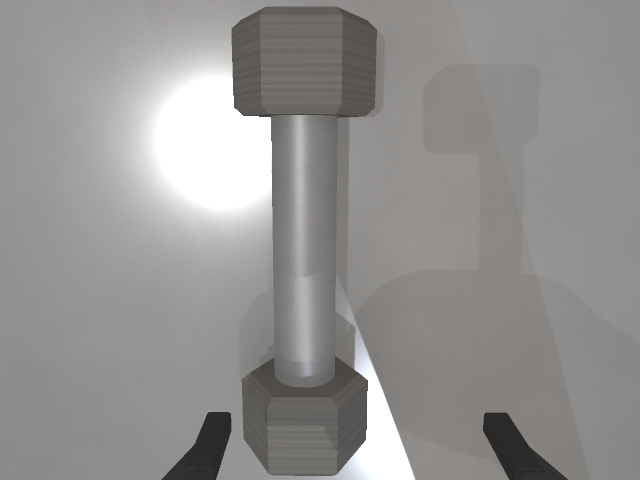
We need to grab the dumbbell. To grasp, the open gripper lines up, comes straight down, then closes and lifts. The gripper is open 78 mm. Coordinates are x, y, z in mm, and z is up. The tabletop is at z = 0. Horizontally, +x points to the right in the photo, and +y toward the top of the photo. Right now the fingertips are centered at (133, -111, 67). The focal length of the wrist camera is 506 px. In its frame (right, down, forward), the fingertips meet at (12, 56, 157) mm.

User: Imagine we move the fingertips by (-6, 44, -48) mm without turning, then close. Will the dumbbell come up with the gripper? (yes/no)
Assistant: yes

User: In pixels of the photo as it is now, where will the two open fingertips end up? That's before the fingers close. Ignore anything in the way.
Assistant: (235, 250) and (437, 249)

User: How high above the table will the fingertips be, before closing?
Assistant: 19 mm
